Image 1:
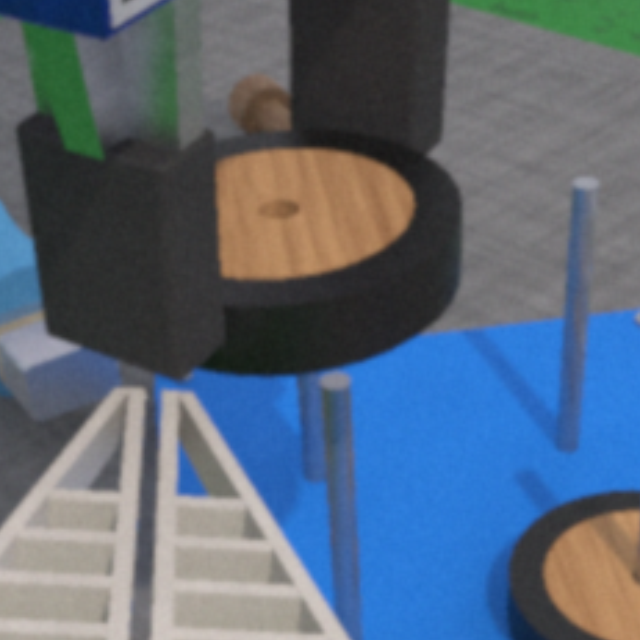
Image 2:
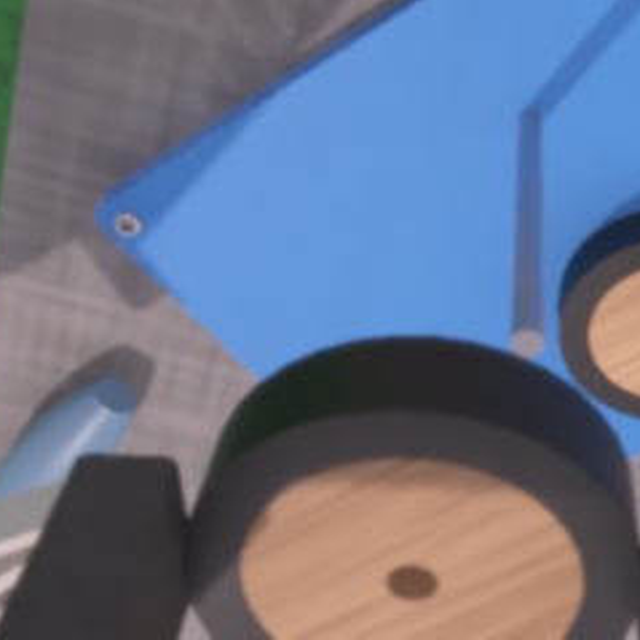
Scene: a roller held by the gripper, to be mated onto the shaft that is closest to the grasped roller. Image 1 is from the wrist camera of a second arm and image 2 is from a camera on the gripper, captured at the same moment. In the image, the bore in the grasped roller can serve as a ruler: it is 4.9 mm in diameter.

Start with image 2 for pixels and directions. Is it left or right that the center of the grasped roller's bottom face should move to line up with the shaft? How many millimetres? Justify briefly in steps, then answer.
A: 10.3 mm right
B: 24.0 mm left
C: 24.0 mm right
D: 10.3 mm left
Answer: Leading end at (423, 491), shaft at (527, 343)
Gap along the axis ≈ 21.1 mm
Pushed straight on, it lands at (442, 339)
Its miss has a component of 85.3 px left
Scale that way ≈ 8.3 px/mm
Offset = 85.3 / 8.3 = 10.3 mm
Final answer: A
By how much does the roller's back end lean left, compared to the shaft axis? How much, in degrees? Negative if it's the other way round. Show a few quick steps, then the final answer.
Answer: Leading end at (423, 491)
10 mm back along its center line: (411, 586)
If it were straight, that would be at (411, 586)
The difference has a component of 0.0 px left
At about 11.01 px/mm, that's 0.0 / 11.01 = 0.0 mm
Its back end leans asin(0.0 / 10) = 0° that way
Final answer: 0
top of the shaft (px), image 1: (335, 380)
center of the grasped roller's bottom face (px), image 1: (284, 281)
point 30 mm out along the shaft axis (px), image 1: (323, 176)
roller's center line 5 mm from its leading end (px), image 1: (281, 244)
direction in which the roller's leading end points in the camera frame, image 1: [0.09, 0.77, 0.63]
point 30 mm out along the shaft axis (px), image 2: (524, 580)
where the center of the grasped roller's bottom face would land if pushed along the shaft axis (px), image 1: (295, 421)
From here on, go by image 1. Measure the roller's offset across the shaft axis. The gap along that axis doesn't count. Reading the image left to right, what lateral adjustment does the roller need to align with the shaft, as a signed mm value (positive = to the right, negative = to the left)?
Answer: +5.5 mm
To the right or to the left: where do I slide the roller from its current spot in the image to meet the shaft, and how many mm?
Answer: To the right, 5.5 mm
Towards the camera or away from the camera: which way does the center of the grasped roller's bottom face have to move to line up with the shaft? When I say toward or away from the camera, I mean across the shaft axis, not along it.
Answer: away
